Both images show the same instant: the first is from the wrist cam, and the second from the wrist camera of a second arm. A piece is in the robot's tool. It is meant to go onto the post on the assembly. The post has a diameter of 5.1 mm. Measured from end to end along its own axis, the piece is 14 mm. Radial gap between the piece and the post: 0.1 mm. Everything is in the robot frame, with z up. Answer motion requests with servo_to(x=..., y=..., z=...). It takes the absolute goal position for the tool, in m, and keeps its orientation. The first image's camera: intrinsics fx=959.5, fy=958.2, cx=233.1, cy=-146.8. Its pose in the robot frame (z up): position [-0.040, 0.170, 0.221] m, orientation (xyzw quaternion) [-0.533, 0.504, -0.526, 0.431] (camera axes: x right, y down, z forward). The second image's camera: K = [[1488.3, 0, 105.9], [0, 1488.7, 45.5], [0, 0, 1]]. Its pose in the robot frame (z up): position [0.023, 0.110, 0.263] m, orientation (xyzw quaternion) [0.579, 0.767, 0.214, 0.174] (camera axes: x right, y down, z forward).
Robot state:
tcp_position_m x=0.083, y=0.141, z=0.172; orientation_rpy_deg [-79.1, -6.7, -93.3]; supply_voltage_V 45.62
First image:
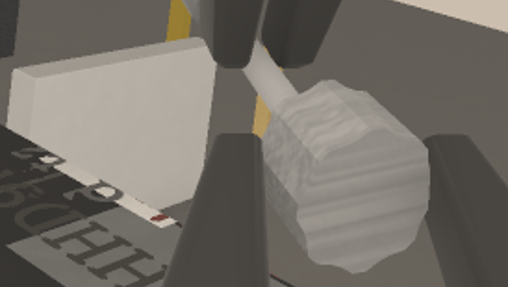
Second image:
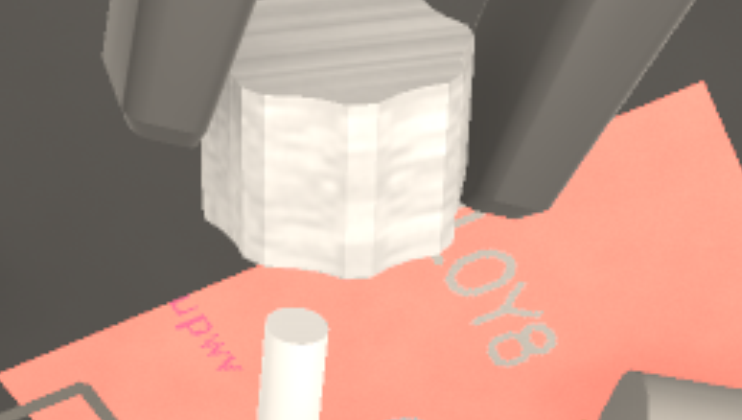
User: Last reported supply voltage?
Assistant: 45.62 V
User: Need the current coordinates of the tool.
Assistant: x=0.083, y=0.141, z=0.172
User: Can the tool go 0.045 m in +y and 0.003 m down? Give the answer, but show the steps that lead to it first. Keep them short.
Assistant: Now at x=0.083, y=0.141, z=0.172
Move by x=0.000, y=0.045, z=-0.003
x: 0.083 + 0.000 = 0.083
y: 0.141 + 0.045 = 0.186
z: 0.172 - 0.003 = 0.169
So: servo_to(x=0.083, y=0.186, z=0.169)
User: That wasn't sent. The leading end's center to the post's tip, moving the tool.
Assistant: servo_to(x=0.096, y=0.143, z=0.171)
